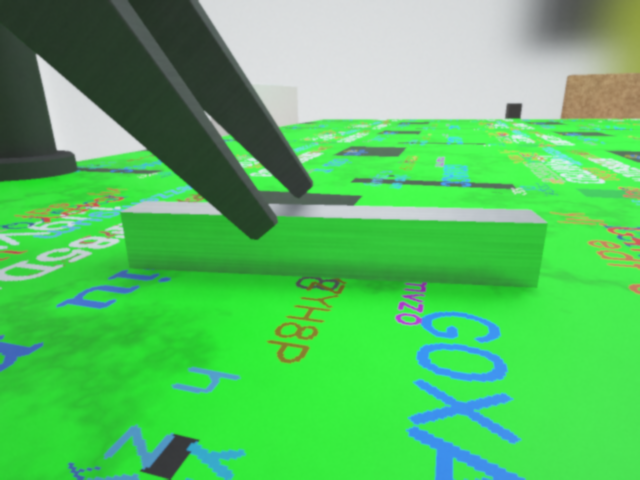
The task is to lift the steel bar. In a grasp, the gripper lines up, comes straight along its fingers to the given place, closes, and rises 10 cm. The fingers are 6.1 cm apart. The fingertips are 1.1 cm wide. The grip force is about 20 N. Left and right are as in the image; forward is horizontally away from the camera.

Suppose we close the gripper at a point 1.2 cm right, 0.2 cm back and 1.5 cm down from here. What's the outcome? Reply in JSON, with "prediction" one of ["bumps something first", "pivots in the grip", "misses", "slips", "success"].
{"prediction": "success"}
